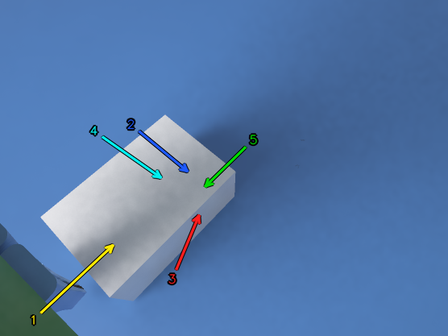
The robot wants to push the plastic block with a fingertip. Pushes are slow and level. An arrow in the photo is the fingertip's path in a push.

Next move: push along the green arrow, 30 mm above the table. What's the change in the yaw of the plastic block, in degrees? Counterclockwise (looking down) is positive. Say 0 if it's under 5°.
-8
